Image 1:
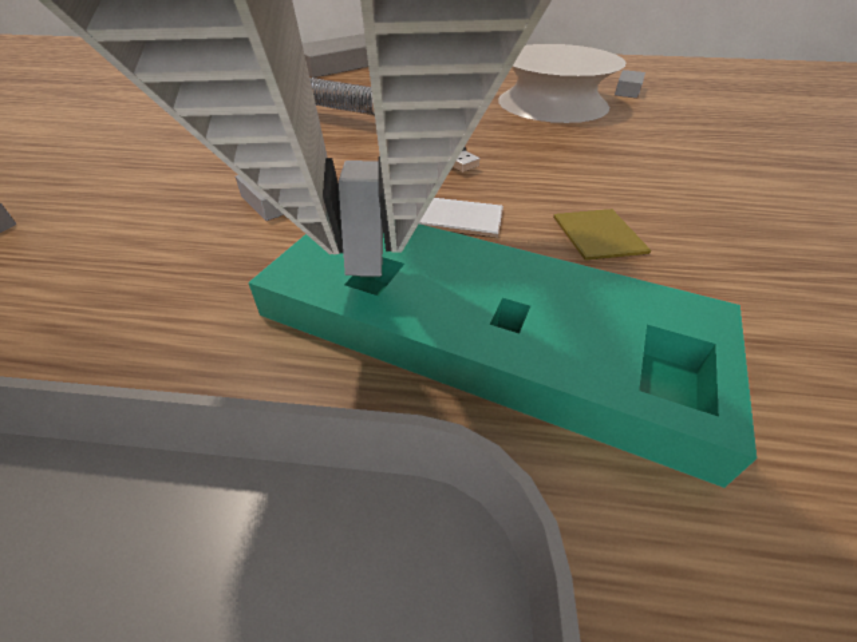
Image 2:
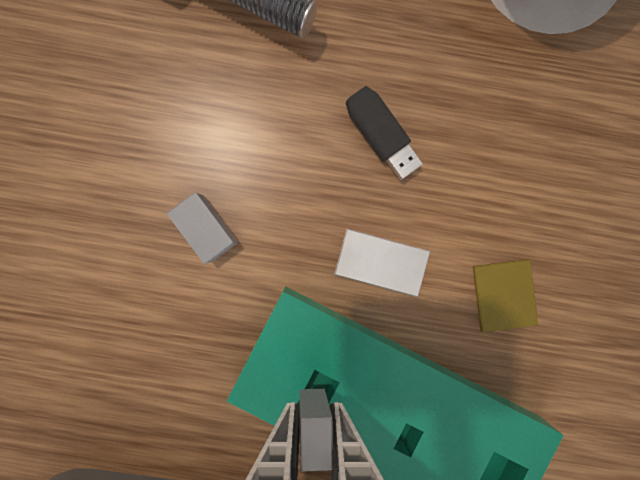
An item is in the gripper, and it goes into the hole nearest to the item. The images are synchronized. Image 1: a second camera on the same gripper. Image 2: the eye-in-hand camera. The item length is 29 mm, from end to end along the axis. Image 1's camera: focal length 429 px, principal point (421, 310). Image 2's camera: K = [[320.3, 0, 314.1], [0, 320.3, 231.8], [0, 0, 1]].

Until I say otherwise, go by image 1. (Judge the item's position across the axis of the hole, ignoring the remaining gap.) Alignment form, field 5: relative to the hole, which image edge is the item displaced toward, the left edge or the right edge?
Left edge
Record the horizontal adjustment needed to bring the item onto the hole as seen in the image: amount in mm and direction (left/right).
3 mm right
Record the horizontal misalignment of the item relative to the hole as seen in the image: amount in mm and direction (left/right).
3 mm left
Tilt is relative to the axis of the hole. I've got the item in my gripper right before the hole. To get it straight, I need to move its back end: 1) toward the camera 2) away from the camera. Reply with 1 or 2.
1
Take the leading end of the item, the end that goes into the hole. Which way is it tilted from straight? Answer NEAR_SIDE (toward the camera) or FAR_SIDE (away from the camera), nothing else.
NEAR_SIDE
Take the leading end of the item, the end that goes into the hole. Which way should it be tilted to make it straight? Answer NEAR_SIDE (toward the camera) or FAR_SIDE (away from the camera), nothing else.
FAR_SIDE
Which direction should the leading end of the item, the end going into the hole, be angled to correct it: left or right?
right
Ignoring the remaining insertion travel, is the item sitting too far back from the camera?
No.
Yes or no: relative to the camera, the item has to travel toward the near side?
No
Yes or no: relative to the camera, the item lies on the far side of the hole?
No
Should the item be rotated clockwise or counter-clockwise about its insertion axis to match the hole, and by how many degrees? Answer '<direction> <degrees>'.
clockwise 27
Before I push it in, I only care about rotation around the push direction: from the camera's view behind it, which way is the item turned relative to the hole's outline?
Counterclockwise
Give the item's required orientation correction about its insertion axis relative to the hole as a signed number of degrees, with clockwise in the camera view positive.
27°
